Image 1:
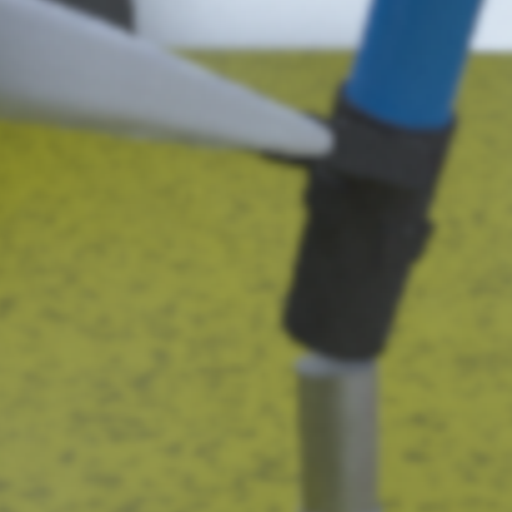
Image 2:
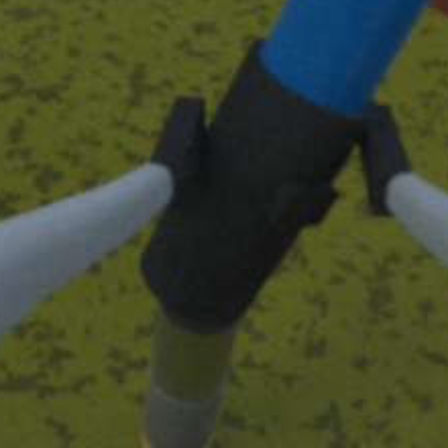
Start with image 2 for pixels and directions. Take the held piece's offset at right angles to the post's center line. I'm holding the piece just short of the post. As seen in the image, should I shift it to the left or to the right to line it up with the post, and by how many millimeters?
To the right, 1.9 mm

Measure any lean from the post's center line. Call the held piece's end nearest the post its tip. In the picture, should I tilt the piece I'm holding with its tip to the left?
No

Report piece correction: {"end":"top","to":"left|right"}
{"end":"top","to":"left"}

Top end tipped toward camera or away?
away
